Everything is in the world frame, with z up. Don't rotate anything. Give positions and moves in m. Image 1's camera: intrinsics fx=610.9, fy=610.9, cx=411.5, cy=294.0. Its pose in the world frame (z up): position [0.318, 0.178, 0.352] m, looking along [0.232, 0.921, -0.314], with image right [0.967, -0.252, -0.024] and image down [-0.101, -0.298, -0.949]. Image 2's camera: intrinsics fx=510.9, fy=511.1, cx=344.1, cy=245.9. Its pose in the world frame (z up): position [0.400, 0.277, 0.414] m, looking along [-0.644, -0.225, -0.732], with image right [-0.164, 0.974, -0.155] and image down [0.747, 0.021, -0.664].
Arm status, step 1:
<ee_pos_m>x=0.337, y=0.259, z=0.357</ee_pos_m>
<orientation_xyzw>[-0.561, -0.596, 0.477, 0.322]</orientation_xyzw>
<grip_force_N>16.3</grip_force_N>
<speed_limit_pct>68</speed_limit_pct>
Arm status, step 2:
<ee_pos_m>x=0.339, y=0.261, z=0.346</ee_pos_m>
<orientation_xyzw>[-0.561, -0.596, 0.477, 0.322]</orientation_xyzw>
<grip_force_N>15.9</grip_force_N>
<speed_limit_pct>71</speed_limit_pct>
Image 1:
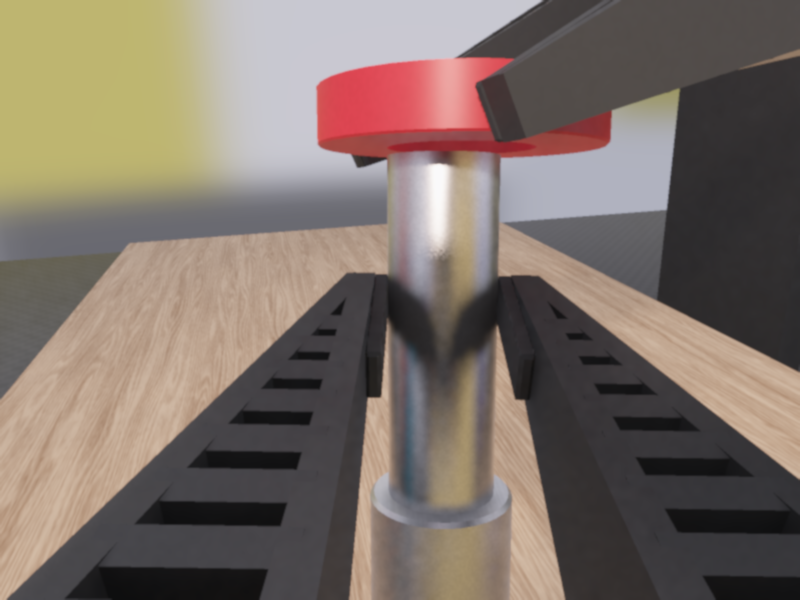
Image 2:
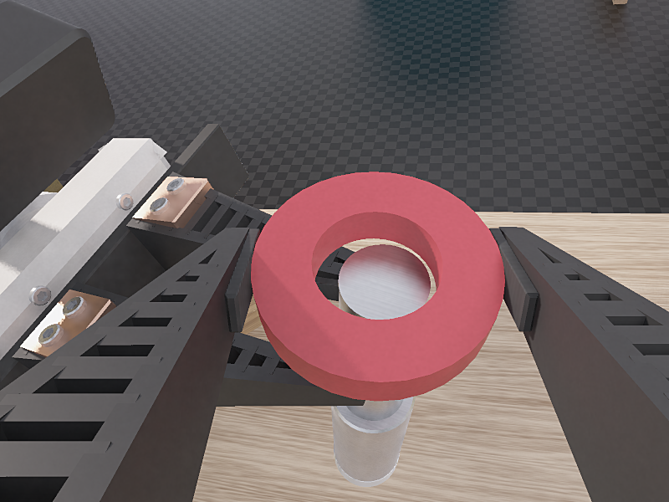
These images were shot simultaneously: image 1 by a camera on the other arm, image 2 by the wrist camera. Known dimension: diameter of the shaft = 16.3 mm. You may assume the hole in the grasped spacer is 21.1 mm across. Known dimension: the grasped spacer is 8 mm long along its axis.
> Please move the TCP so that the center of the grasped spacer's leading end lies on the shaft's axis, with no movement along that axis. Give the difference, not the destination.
x=-0.002, y=0.001, z=0.000
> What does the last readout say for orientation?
[-0.561, -0.596, 0.477, 0.322]
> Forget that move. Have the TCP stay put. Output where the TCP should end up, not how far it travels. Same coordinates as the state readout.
x=0.339, y=0.261, z=0.346
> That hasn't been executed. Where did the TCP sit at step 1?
x=0.337, y=0.259, z=0.357
